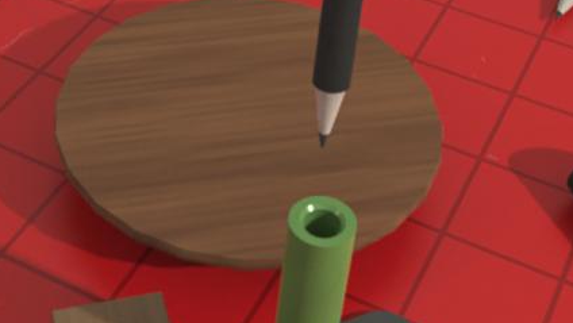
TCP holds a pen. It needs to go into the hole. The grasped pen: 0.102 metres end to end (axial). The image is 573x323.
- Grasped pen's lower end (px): (322,146)
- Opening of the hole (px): (322,220)
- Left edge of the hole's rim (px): (303,217)
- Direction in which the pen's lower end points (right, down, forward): [-0.05, 0.82, 0.57]
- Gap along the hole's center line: 2.2 cm
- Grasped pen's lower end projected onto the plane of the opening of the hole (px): (311,224)
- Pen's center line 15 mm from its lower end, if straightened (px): (330,88)
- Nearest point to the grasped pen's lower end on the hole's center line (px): (334,143)

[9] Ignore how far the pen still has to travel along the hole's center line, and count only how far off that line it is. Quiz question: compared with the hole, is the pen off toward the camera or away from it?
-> Toward it

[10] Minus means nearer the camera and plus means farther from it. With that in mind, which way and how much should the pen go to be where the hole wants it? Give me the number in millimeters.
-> +2 mm

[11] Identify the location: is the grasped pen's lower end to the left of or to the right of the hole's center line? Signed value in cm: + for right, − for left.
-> -0.2

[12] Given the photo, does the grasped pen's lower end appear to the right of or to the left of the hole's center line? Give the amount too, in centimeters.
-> Left, 0.2 cm

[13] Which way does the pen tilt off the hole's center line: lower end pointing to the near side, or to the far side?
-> Near side

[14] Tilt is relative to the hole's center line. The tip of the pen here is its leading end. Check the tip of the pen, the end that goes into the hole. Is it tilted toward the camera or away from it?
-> Toward the camera
